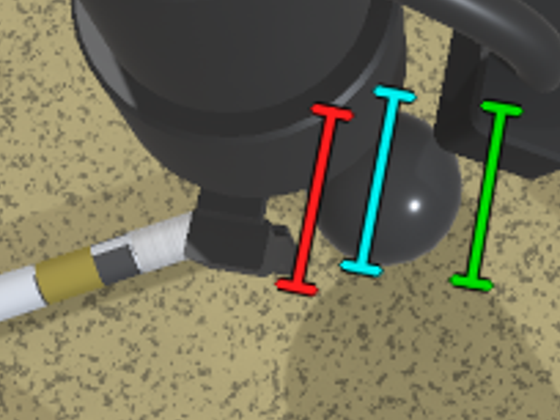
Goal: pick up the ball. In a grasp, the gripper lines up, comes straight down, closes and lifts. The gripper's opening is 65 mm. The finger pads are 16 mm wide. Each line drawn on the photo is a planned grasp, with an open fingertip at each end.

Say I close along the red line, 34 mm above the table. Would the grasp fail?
Yes.
